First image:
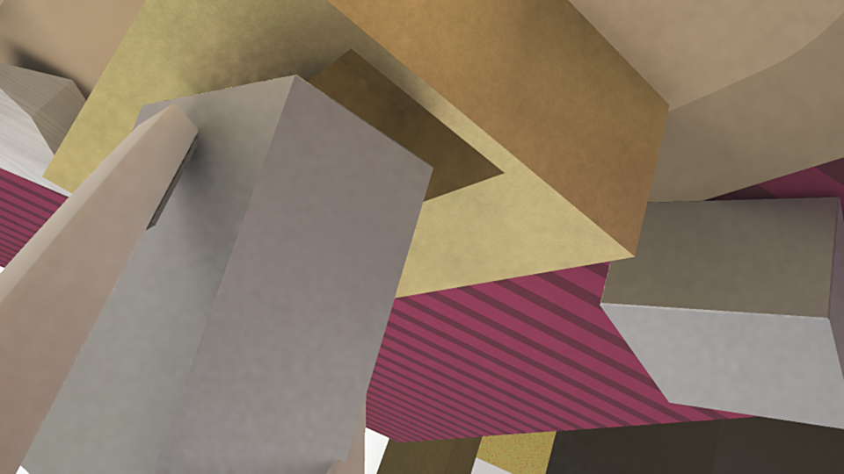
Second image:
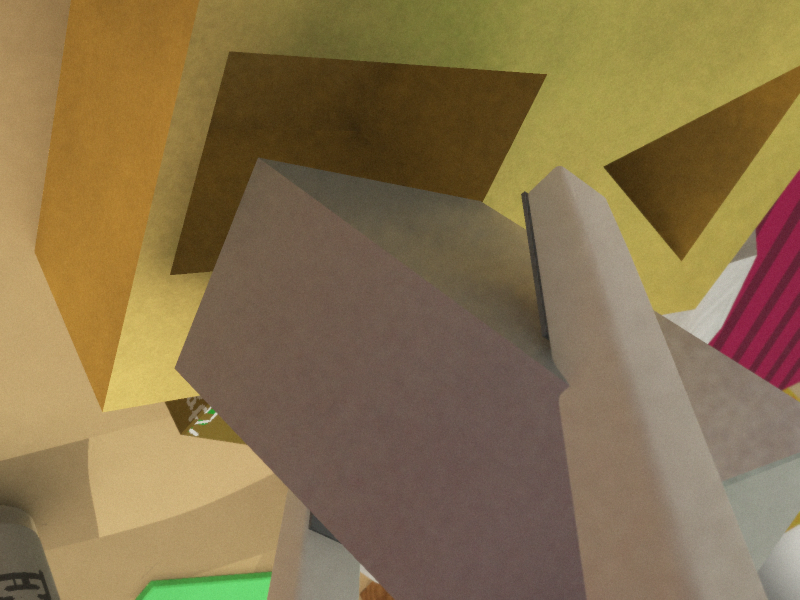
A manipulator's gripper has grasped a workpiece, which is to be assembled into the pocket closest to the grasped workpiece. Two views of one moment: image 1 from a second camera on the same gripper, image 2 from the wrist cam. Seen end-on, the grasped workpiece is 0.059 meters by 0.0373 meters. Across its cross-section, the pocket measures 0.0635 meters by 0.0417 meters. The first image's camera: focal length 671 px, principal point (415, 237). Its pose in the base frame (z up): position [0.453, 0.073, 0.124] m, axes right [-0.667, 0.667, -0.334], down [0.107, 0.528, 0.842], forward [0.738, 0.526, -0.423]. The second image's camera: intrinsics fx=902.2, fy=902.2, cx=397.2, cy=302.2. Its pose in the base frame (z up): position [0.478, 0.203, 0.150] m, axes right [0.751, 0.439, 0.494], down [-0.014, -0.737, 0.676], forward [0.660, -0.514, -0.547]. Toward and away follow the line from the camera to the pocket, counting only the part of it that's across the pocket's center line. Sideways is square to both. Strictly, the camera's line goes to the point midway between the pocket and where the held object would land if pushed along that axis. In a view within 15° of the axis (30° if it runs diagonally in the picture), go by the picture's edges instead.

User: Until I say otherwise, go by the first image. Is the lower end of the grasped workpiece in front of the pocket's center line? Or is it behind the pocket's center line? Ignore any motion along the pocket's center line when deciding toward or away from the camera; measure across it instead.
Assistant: in front
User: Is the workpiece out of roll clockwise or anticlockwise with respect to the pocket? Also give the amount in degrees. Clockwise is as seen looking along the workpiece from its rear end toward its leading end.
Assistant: clockwise, 14.2 deg
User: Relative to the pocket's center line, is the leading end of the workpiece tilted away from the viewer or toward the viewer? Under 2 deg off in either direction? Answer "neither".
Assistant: toward
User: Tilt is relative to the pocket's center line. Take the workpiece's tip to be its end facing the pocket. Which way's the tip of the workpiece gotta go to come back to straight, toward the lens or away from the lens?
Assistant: Away
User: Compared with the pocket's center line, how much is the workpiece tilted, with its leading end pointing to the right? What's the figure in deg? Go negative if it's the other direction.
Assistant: -7.5
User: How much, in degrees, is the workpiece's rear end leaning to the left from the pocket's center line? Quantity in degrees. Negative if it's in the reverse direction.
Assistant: -7.5
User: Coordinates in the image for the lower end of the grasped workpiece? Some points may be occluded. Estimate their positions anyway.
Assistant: (280, 132)
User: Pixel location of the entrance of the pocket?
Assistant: (351, 157)
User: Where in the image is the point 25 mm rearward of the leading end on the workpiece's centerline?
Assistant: (242, 240)
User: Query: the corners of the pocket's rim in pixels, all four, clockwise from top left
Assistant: (227, 143), (351, 48), (504, 173), (352, 226)
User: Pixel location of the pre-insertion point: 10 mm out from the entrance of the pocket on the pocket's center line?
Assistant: (335, 191)
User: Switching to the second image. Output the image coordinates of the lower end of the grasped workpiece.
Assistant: (342, 274)
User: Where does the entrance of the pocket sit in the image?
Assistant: (366, 170)
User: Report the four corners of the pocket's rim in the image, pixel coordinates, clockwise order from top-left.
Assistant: (229, 51), (547, 74), (458, 250), (169, 275)
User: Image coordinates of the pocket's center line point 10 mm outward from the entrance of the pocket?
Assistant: (394, 206)
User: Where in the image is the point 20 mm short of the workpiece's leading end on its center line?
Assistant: (417, 333)
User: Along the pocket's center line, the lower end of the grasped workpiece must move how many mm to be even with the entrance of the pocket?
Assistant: 6.9 mm
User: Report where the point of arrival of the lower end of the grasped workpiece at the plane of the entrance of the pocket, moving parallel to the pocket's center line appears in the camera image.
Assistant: (325, 250)
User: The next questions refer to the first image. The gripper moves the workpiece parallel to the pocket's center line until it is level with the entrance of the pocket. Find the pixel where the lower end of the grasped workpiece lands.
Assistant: (293, 108)
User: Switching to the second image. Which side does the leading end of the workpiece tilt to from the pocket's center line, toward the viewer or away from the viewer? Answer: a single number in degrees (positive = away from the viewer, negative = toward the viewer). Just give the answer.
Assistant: 1.1
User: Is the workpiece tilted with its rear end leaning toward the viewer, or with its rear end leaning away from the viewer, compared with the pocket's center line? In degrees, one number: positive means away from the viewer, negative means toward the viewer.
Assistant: -1.1
